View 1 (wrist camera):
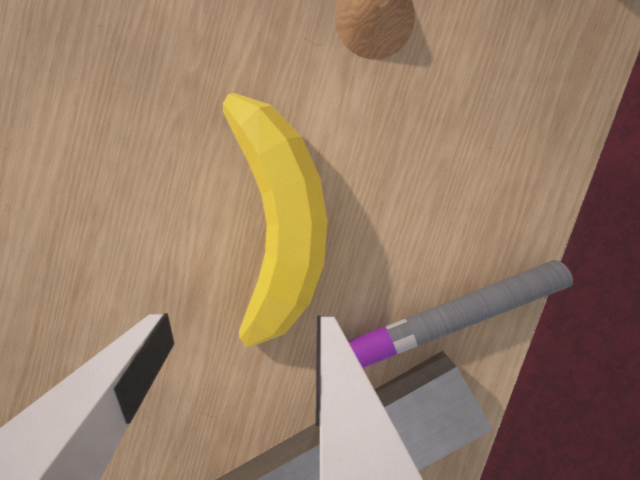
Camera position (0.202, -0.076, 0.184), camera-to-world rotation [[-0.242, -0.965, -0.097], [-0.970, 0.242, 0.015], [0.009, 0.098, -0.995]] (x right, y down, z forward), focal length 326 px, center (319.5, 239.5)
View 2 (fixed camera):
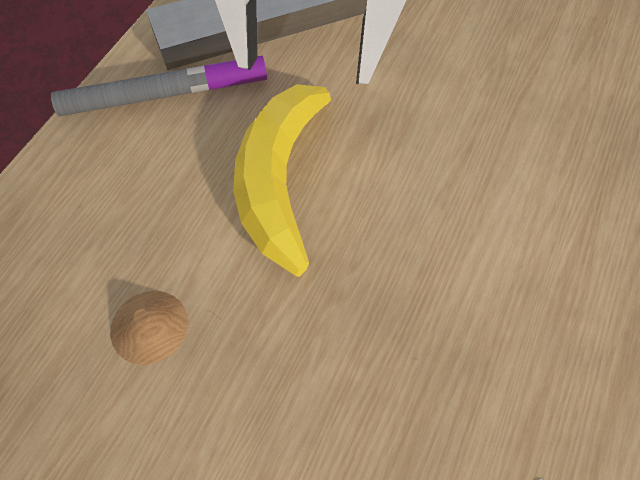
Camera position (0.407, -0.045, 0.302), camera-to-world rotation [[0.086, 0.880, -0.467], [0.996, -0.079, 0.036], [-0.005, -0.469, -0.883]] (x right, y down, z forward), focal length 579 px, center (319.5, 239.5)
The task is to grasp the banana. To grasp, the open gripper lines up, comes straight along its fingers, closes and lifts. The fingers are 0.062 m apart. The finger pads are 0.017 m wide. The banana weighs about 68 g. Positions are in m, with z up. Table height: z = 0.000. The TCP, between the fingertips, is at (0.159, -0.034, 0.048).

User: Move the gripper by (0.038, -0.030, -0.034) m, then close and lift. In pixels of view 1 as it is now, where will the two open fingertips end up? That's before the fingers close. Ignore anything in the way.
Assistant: (236, 222) and (355, 224)

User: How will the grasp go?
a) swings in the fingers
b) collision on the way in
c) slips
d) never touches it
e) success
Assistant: e
